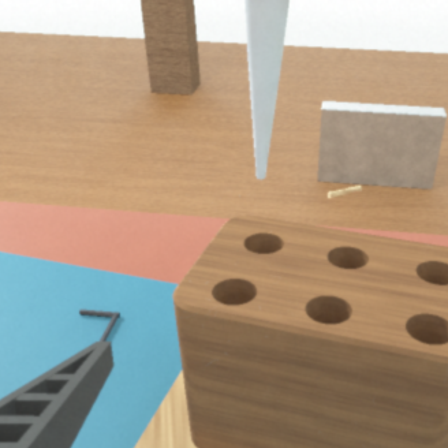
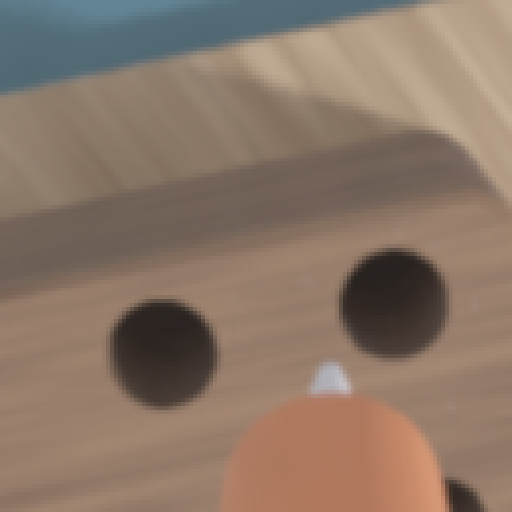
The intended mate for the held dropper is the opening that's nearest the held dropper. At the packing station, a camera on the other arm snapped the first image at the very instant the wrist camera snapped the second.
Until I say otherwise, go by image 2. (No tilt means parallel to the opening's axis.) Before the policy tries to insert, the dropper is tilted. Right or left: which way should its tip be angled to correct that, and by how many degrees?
Left, 2 degrees
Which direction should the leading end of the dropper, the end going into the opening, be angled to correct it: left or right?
left
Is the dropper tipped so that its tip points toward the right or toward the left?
Its tip points toward the right.
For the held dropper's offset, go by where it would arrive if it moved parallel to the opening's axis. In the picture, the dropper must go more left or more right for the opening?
More right
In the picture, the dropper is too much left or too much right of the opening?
Too much left
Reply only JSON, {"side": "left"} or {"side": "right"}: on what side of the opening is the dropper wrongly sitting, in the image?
{"side": "left"}
